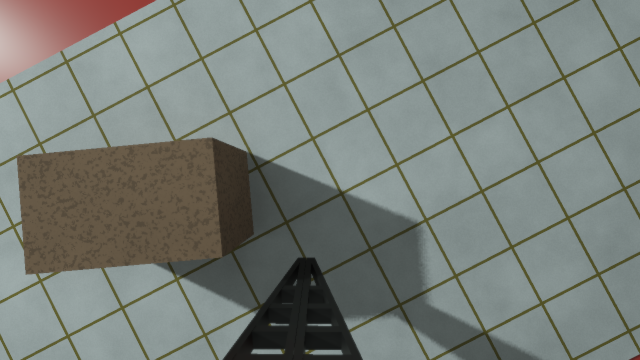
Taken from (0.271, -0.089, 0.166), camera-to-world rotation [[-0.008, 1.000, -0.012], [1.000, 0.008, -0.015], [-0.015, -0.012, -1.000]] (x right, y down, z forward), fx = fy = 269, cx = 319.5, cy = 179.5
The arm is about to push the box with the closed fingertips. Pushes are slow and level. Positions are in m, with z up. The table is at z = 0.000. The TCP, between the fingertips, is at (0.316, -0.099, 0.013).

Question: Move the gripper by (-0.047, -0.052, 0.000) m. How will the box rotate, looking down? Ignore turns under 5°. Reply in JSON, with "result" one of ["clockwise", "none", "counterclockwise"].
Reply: {"result": "counterclockwise"}
